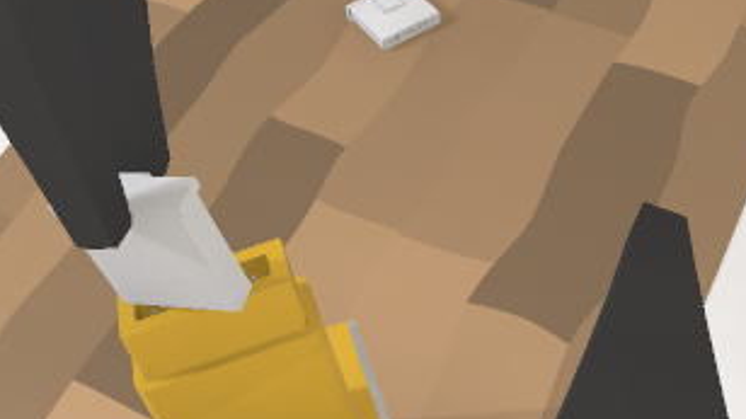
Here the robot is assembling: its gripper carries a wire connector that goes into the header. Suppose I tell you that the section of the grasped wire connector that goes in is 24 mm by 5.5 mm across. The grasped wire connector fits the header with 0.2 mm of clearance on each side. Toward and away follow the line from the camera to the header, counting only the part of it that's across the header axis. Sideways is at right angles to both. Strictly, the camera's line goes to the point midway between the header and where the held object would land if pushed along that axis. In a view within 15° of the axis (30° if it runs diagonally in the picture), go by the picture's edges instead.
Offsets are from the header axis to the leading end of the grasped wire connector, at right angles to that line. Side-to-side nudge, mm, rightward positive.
2.7 mm
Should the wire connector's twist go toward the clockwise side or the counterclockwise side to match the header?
counterclockwise
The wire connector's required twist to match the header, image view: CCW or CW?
CCW
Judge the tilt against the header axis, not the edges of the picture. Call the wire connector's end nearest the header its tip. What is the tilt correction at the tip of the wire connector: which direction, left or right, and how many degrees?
Left, 7°
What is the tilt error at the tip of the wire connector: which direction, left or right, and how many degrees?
Right, 7°
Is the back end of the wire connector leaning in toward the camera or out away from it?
toward
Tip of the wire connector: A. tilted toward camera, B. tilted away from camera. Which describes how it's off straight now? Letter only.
B
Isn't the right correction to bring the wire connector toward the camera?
No
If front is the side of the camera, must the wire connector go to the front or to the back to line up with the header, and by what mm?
To the back, 1.3 mm.
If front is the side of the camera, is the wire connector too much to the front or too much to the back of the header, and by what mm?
Too much to the front, 1.3 mm.
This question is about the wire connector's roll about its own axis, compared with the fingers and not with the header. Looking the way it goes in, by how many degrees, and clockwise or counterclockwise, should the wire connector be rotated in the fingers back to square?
It should be rotated 8° counterclockwise back to square.
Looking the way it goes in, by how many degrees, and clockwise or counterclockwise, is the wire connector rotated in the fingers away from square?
It's rotated 8° clockwise away from square.
